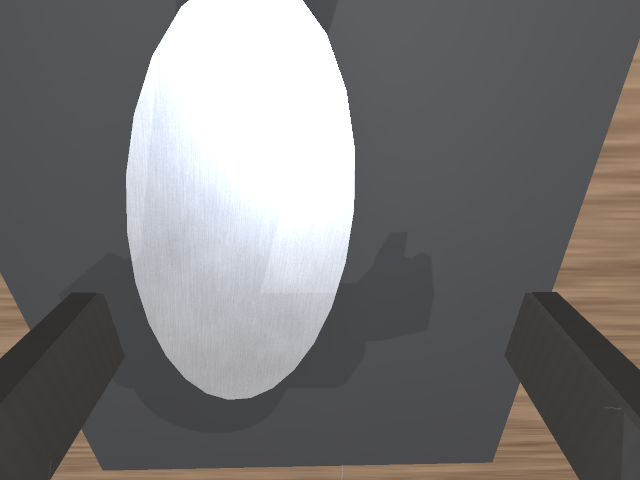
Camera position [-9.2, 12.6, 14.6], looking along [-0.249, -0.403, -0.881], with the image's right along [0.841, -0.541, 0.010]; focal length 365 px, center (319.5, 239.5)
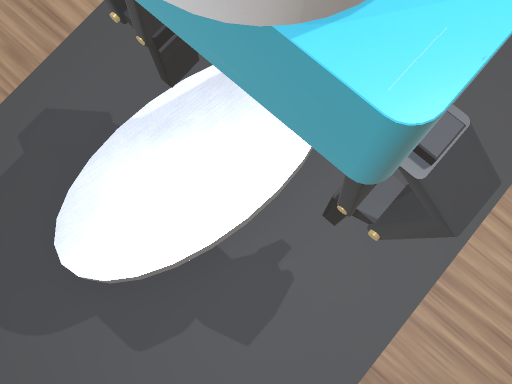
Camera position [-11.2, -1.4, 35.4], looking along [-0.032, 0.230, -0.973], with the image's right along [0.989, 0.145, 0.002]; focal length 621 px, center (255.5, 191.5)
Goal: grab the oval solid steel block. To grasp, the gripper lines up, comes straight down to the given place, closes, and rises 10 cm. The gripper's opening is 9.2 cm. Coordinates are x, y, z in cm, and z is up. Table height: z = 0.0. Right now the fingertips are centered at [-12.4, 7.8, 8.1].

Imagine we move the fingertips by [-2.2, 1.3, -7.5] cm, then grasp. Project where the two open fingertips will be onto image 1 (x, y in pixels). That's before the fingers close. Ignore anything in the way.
[143, 203] and [366, 203]

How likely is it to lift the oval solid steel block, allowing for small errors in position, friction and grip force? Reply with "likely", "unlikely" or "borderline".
unlikely
